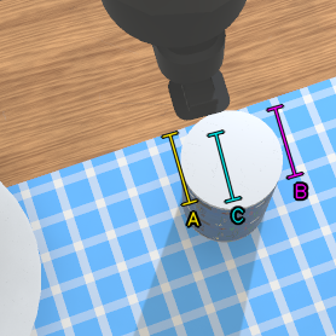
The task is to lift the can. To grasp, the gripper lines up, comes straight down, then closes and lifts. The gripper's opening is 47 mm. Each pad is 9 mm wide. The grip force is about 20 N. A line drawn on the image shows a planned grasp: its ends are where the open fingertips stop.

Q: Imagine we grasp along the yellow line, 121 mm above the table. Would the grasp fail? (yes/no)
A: yes
